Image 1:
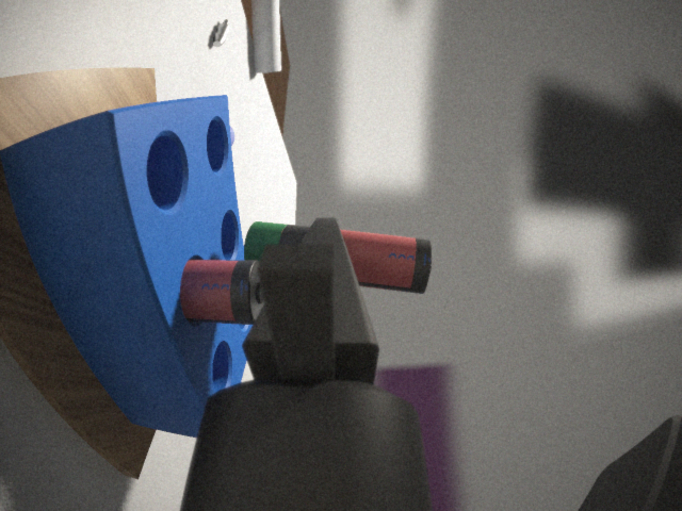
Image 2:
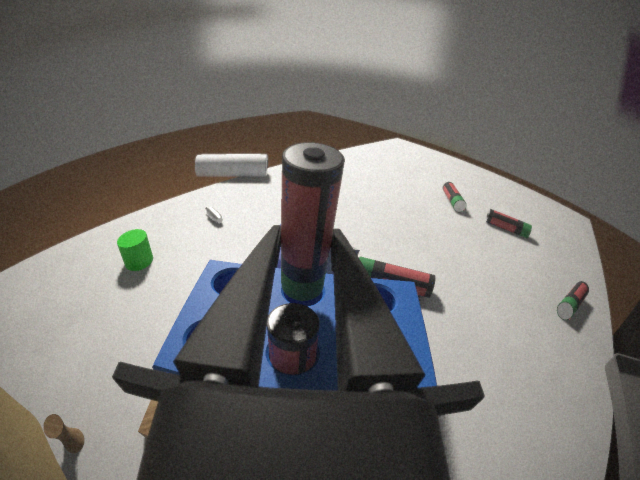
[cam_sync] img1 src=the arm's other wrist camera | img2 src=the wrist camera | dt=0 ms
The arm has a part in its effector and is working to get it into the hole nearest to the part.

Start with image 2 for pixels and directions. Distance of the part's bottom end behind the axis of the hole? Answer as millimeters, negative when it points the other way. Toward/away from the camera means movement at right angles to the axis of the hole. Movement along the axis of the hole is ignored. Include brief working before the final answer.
Image 2: tip at (302, 283), hole at (303, 290)
Image 1: tip at (254, 246), hole at (230, 236)
Let g be the gap along the axis, d the offset away from image 2's camera, and s the offset to the right in image 2
s ≈ -0.6 mm
In image 2 it looks 3.3 mm out along the axis: 0.72 g + 0.7 d = 3.3
In image 1 it looks 9.8 mm out along the axis: 0.94 g + 0.29 d + 0.17 s = 9.8
Solving: g = 13.3 mm, d = -9.0 mm
Answer: -9.0
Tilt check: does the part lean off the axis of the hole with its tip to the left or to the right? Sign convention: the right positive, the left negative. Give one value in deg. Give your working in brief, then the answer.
Tip at (302, 283)
50 mm back along its center line: (309, 202)
If it were straight, that would be at (307, 190)
The difference has a component of 2.3 px to the right
At about 2.59 px/mm, that's 2.3 / 2.59 = 0.9 mm
Its back end leans asin(0.9 / 50) = 1° that way, so its tip points to the left
Answer: -1
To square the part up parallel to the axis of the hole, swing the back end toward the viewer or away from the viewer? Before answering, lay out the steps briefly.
Tip at (302, 283)
50 mm back along its center line: (309, 202)
If it were straight, that would be at (307, 190)
The difference has a component of 10.1 px toward the viewer
At about 1.12 px/mm, that's 10.1 / 1.12 = 9.0 mm
Its back end leans asin(9.0 / 50) = 10° that way, so its tip points away from the viewer
Answer: Away
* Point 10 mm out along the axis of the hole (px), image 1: (251, 236)
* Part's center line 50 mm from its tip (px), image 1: (375, 260)
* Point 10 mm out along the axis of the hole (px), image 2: (304, 276)
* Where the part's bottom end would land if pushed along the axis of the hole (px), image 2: (301, 302)
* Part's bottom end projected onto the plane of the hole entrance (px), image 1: (224, 246)
